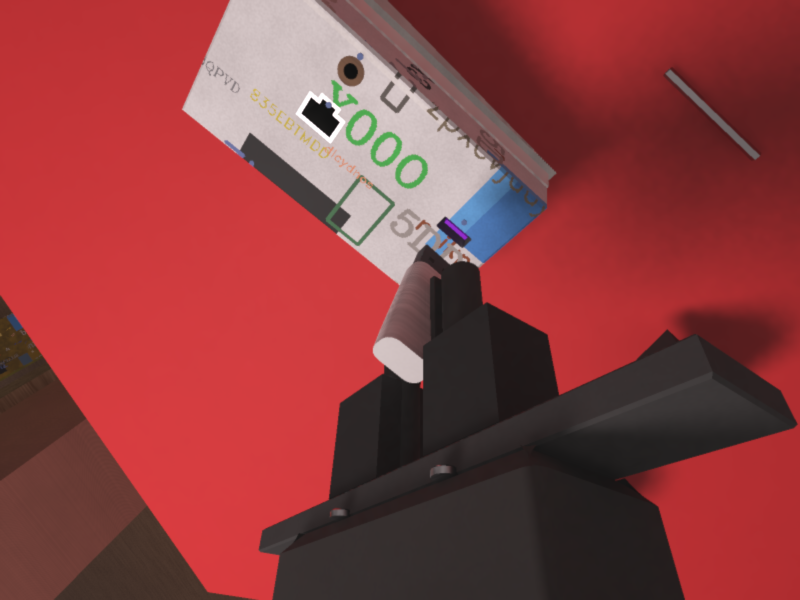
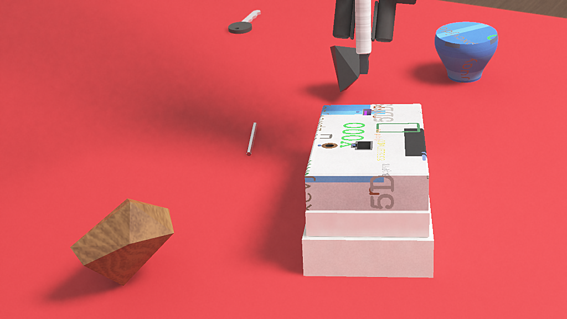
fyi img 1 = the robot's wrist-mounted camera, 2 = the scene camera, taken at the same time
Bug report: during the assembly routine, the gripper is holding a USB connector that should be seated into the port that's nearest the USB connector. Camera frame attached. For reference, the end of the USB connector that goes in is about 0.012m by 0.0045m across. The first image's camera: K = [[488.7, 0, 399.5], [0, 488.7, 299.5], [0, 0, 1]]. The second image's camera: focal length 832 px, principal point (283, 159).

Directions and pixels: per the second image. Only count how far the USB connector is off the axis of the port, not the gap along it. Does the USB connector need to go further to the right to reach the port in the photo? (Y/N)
Y
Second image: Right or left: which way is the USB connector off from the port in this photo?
It's off to the left.
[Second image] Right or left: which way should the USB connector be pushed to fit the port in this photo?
It should be pushed to the right.
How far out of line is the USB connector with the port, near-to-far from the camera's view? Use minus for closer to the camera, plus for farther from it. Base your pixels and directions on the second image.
-2.9 mm
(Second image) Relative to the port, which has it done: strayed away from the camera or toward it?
toward
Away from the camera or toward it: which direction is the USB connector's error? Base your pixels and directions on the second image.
Toward the camera.
